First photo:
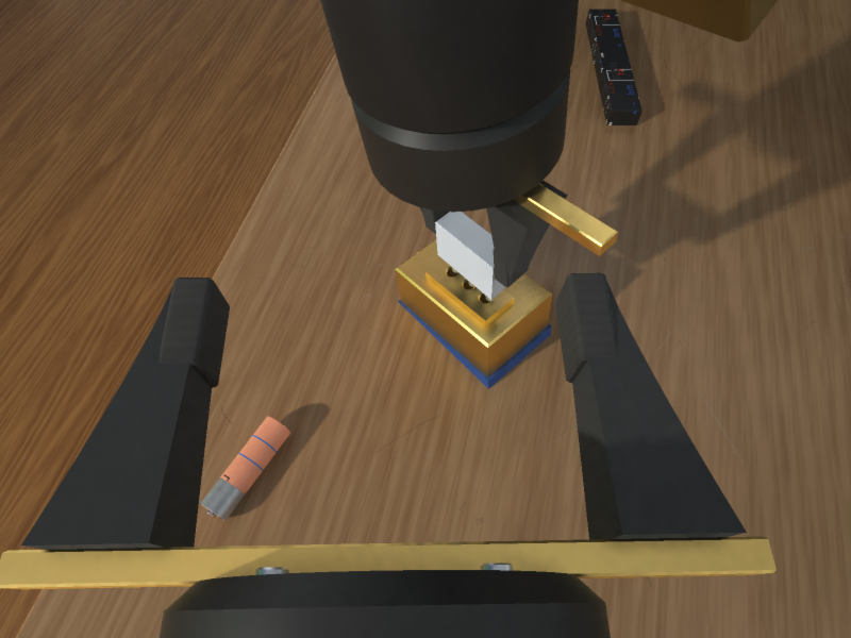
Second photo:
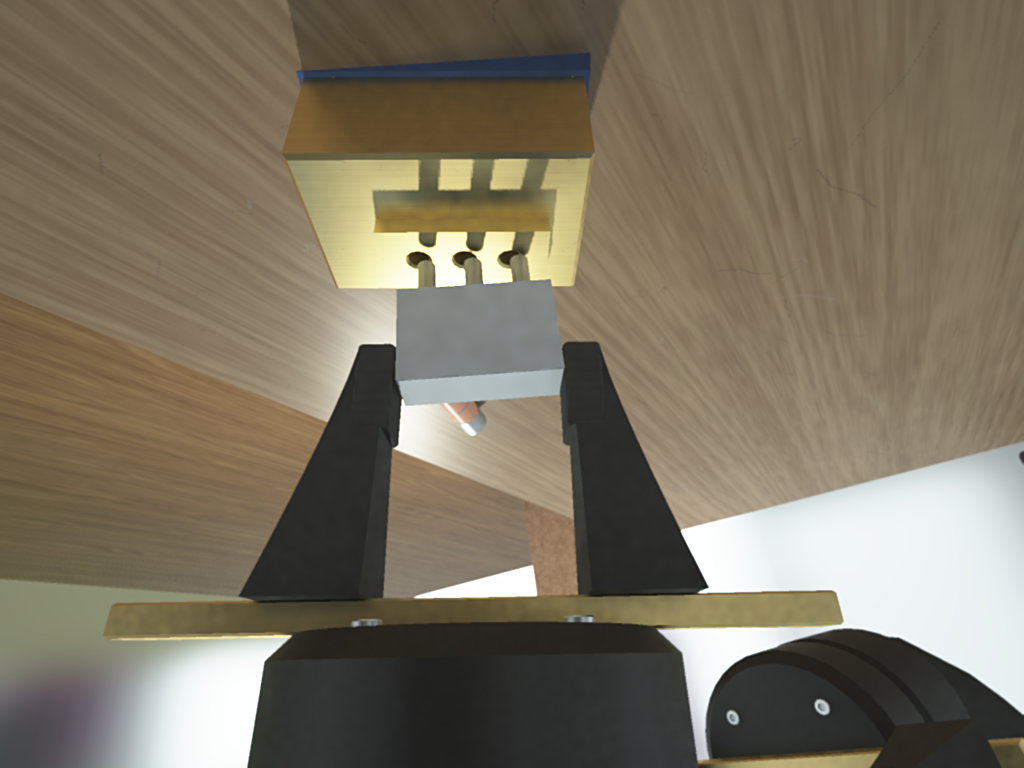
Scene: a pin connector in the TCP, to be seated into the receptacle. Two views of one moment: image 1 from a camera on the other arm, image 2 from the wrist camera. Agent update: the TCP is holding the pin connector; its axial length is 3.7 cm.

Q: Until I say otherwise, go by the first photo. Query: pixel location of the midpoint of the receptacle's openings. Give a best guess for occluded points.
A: (468, 284)
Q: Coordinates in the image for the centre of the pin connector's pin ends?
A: (473, 282)
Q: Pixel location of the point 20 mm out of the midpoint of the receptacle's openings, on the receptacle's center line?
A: (467, 258)
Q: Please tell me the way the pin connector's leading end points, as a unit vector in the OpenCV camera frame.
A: [0.06, 0.51, 0.86]
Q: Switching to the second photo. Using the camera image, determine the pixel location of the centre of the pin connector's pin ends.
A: (473, 263)
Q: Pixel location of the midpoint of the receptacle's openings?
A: (464, 260)
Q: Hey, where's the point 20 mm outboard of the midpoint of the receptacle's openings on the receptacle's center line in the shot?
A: (462, 321)
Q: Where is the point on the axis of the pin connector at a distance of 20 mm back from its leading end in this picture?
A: (477, 327)
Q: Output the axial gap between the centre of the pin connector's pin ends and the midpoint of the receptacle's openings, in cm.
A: 0.23
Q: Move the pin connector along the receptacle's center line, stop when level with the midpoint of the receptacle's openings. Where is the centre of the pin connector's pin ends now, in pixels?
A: (473, 257)
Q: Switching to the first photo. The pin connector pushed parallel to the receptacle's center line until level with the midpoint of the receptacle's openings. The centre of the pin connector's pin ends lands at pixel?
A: (473, 285)
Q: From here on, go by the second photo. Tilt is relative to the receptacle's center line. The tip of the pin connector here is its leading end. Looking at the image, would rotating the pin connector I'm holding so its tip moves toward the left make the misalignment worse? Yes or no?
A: Yes
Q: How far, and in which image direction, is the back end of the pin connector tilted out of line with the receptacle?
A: 4° to the right
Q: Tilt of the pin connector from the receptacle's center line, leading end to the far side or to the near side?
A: Near side
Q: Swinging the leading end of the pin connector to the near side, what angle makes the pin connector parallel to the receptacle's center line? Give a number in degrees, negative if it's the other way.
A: -2
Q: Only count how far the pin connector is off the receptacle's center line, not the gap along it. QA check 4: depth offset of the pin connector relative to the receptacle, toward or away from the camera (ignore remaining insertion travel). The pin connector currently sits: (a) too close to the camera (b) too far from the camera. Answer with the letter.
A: a
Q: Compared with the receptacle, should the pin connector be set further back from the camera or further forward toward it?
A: Further back
